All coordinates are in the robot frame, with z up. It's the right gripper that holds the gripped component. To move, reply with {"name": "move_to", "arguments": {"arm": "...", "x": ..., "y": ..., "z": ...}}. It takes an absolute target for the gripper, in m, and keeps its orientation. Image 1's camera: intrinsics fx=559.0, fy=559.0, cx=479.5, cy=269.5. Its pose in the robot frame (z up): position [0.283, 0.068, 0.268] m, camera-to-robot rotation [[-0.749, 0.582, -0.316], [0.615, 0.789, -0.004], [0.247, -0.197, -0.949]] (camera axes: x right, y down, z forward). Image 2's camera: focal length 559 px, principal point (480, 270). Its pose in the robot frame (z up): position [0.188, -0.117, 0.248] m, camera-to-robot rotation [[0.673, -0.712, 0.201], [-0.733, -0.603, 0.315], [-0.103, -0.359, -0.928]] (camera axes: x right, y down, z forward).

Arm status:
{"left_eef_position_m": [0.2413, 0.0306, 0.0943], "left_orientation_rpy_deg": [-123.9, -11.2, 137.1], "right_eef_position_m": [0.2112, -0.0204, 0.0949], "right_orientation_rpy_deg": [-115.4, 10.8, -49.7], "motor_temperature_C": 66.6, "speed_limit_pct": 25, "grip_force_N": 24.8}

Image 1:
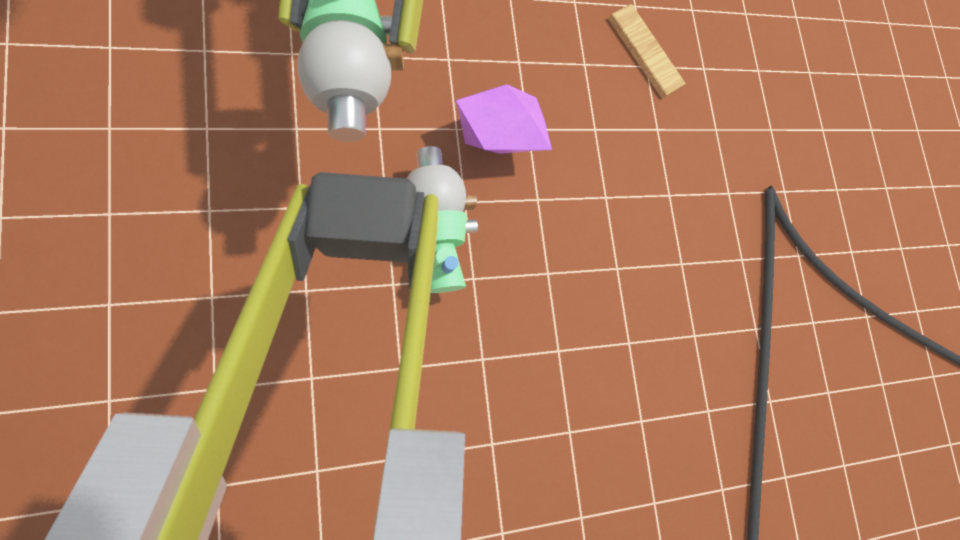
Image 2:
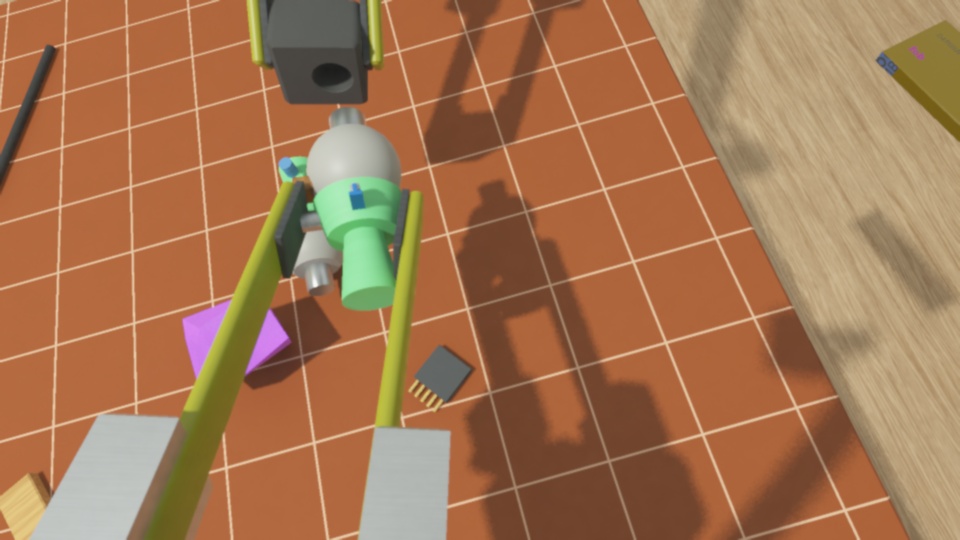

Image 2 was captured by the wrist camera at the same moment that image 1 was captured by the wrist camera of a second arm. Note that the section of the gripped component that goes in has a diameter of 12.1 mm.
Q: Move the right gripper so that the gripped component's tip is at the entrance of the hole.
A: {"name": "move_to", "arguments": {"arm": "right", "x": 0.2194, "y": -0.0038, "z": 0.0951}}
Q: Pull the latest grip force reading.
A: 24.8 N
